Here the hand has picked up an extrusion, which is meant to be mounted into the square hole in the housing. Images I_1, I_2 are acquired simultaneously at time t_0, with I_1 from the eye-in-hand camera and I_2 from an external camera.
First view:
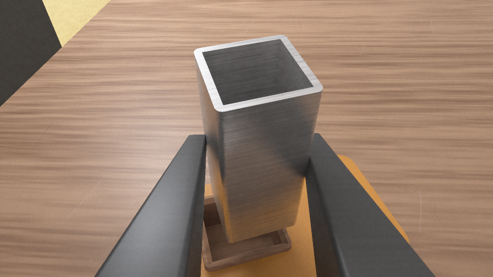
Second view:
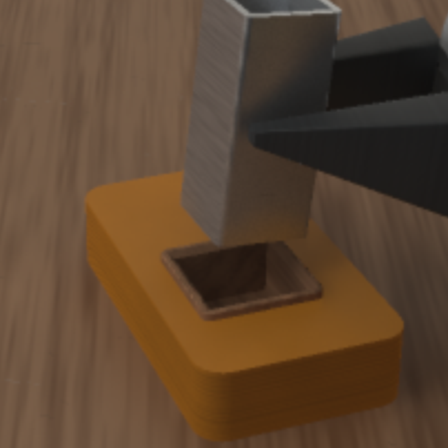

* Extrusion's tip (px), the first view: (252, 203)
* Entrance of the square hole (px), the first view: (238, 221)
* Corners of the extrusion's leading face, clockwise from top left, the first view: (210, 185), (272, 169), (297, 224), (227, 244)
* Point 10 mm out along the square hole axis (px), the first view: (237, 207)
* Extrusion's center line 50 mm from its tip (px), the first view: (253, 120)
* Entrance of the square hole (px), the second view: (240, 269)
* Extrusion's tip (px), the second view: (242, 219)
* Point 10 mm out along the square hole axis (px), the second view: (241, 240)
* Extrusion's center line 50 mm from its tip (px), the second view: (263, 64)
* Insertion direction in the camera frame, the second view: [0.03, 0.87, 0.49]
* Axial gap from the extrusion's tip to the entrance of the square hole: 13.6 mm
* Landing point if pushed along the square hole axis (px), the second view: (241, 258)
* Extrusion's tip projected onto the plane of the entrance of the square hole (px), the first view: (253, 222)
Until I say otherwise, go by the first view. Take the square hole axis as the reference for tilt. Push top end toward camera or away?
away
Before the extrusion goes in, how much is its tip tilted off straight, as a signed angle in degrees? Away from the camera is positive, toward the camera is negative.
+6°
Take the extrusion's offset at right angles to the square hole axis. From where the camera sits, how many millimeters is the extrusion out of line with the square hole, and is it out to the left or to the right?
6.4 mm, to the right
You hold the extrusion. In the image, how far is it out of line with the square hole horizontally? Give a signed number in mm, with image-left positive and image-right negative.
-6.4 mm
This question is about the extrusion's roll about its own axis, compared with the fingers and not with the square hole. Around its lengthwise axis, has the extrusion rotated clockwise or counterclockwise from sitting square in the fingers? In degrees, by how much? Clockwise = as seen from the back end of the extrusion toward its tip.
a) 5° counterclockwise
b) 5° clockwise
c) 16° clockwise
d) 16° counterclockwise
d
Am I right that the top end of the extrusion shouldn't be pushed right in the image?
Yes
